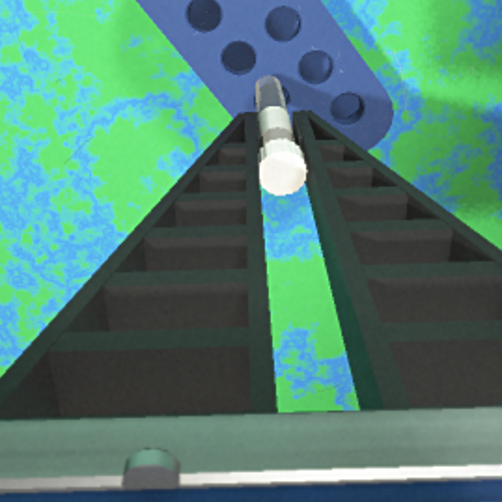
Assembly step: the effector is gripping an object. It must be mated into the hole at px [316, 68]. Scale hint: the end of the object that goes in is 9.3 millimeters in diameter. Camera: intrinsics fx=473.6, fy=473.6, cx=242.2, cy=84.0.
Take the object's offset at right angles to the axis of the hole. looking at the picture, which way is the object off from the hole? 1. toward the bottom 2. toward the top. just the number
1
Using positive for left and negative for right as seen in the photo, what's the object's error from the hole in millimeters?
+18 mm
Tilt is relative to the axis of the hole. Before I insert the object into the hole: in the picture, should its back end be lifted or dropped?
Lifted
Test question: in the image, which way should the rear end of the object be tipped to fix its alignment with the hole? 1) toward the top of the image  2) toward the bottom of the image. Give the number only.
1
